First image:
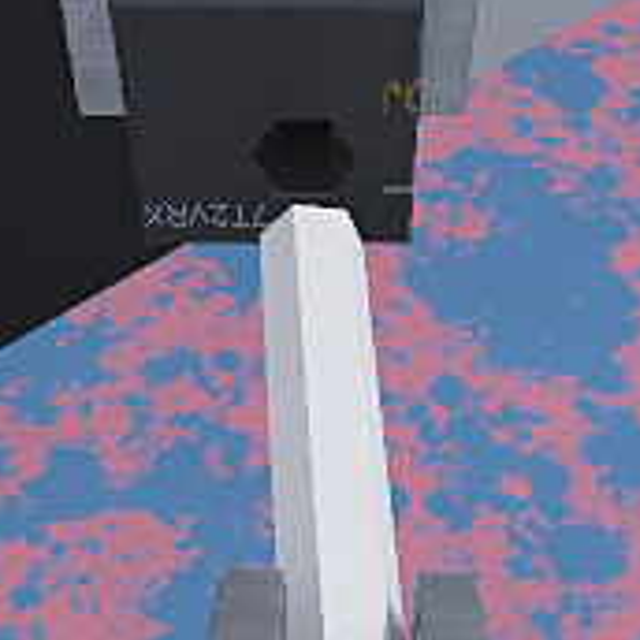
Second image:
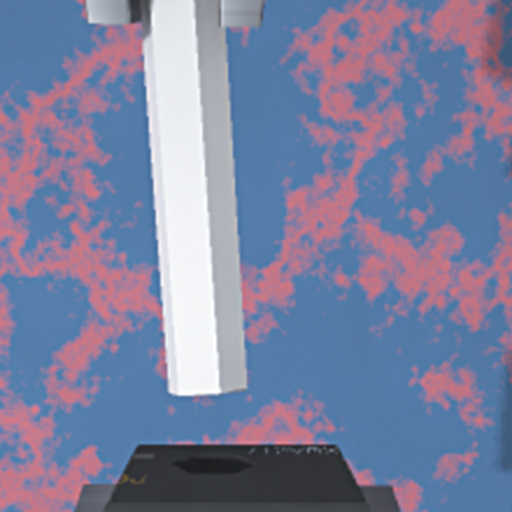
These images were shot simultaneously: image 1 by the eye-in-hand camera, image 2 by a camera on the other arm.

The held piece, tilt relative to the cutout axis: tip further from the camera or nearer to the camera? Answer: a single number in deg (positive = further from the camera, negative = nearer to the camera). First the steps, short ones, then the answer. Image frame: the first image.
If it were straight, the held piece would be seen about 42° from end-on
It's seen about 46° from end-on
Its tail end leans 46 - 42 = 4° further from the camera, so its tip points nearer to the camera
Answer: -4
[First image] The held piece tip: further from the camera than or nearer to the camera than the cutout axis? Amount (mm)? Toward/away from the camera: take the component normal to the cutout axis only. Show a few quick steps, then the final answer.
The first image: tip at [311, 239], cutout at [303, 159]
The second image: tip at [207, 391], cutout at [213, 463]
Let g be the gap along the axis, d the offset away from the first image's camera, and s the offset to the right in the first image
s ≈ 1.0 mm
In the first image it looks 9.0 mm out along the axis: 0.62 g + 0.78 d = 9.0
In the second image it looks 11.1 mm out along the axis: 0.97 g + 0.25 d + 0.01 s = 11.1
Solving: g = 10.6 mm, d = 3.1 mm
Answer: 3.1 mm further
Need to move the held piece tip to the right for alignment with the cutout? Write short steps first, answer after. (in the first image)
Tip at [311, 239], cutout at [303, 159]
Gap along the axis ≈ 10.6 mm
Pushed straight in, it lands at [311, 180]
Its miss has a component of 8.5 px to the right
Scale that way ≈ 8.19 px/mm
Offset = 8.5 / 8.19 = 1.0 mm
Answer: No
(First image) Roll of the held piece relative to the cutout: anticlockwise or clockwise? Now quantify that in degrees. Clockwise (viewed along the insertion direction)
11° clockwise
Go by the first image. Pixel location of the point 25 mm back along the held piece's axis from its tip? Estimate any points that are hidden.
[324, 407]
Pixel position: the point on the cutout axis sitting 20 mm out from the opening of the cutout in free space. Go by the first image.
[301, 274]
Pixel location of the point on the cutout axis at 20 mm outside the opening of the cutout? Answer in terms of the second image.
[213, 332]
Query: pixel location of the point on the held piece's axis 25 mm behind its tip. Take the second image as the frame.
[196, 225]
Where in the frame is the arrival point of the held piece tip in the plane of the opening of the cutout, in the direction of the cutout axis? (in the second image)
[208, 458]
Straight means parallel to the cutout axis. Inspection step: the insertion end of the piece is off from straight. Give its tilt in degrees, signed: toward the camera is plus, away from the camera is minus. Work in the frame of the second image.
4°
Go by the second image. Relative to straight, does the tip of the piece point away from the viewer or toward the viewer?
toward
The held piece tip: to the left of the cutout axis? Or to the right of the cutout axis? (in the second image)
Left
